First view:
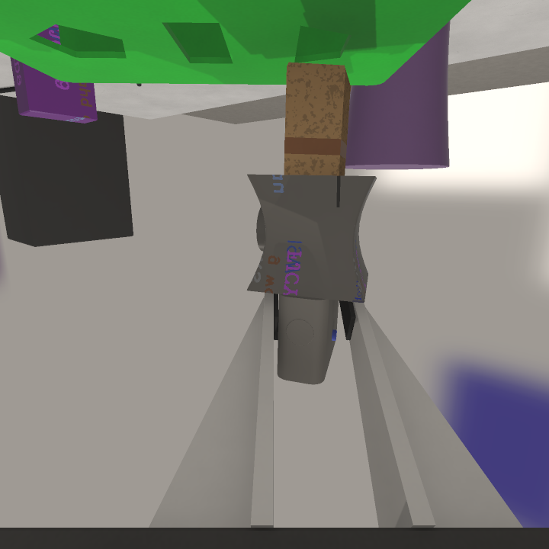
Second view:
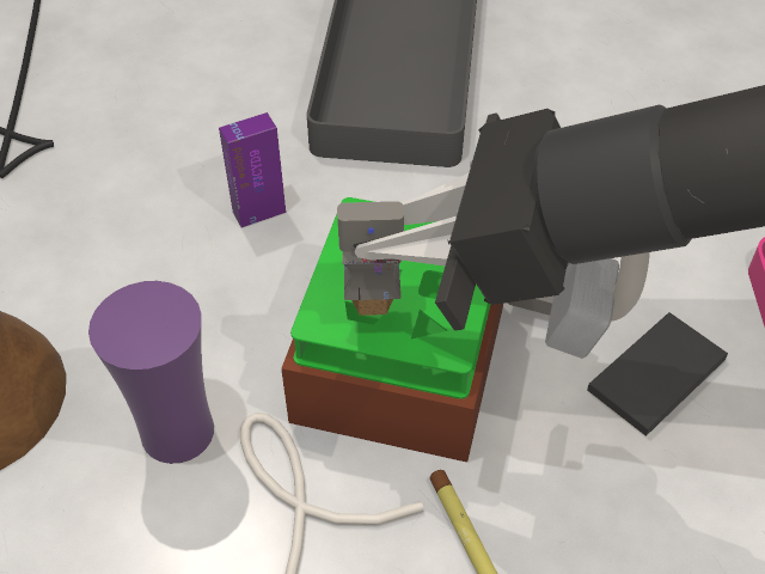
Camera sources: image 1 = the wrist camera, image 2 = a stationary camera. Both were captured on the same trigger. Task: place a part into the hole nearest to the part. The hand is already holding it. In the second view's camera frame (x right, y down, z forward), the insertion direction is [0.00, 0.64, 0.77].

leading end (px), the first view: [323, 75]
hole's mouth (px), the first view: [321, 47]
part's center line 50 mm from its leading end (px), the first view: [313, 268]
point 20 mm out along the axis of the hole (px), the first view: [318, 128]
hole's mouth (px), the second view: [363, 313]
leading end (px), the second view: [372, 306]
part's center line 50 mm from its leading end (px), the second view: [371, 247]
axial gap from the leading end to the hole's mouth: 8.3 mm
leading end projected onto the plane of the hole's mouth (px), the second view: [372, 315]
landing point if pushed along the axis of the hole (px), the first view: [324, 38]

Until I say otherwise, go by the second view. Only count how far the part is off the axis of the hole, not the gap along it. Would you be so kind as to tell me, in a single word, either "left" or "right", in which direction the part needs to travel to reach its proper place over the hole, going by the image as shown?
left

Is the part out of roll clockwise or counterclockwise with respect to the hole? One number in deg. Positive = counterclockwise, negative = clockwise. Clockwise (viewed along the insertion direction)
16

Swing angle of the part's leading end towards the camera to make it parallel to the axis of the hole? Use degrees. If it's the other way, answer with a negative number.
-1

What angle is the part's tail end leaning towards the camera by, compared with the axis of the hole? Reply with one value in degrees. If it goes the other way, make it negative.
-1

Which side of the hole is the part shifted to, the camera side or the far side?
The camera side, 1.7 mm.

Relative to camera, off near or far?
Near
